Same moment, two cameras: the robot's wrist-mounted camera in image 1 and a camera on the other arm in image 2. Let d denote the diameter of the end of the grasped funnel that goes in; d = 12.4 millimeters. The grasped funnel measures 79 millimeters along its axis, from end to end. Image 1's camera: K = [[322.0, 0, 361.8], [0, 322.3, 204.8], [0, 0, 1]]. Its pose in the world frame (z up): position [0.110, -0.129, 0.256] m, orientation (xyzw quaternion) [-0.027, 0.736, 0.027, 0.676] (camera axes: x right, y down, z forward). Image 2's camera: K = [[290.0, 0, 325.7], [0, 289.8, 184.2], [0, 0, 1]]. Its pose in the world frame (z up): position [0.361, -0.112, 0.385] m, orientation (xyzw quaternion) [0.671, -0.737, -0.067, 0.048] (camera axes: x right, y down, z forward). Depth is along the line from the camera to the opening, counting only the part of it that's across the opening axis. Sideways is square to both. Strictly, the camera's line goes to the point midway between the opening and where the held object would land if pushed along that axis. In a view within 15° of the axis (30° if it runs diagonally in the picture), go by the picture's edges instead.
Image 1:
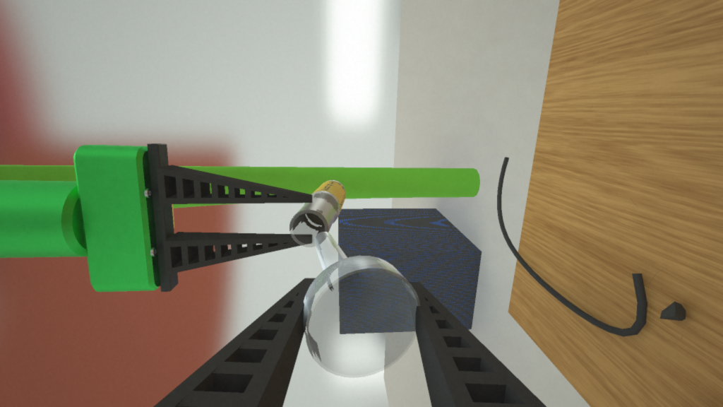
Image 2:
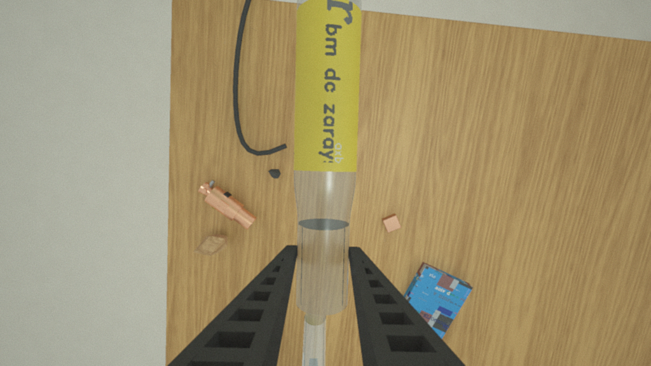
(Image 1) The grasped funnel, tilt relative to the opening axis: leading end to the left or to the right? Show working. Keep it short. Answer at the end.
Leading end at [323, 240]
50 mm back along its center line: [344, 281]
If it were straight, that would be at [305, 281]
The difference has a component of 34.4 px to the right
At about 2.64 px/mm, that's 34.4 / 2.64 = 13.0 mm
Its rear end leans asin(13.0 / 50) = 15° that way, so its leading end points to the left
Answer: Left

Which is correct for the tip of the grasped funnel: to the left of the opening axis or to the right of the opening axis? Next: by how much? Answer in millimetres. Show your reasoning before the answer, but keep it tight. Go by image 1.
Leading end at [323, 240], opening at [308, 228]
Gap along the axis ≈ 11.8 mm
Pushed straight in, it lands at [326, 234]
Its miss has a component of 18.0 px to the right
Scale that way ≈ 1.79 px/mm
Offset = 18.0 / 1.79 = 10.1 mm
Answer: Right, 10.1 mm

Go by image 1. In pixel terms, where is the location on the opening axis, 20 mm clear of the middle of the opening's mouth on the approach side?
[301, 239]

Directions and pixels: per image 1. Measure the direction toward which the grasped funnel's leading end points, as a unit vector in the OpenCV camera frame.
[-0.27, -0.21, 0.94]

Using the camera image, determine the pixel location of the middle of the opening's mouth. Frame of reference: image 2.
[321, 302]

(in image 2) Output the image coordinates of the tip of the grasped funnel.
[315, 317]

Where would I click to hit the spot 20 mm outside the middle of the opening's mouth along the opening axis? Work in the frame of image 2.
[320, 347]

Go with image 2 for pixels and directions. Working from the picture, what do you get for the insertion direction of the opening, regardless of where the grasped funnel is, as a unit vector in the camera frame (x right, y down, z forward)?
[0.03, -1.00, -0.07]

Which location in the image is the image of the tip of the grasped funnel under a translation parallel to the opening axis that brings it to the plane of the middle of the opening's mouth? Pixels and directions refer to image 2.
[315, 292]
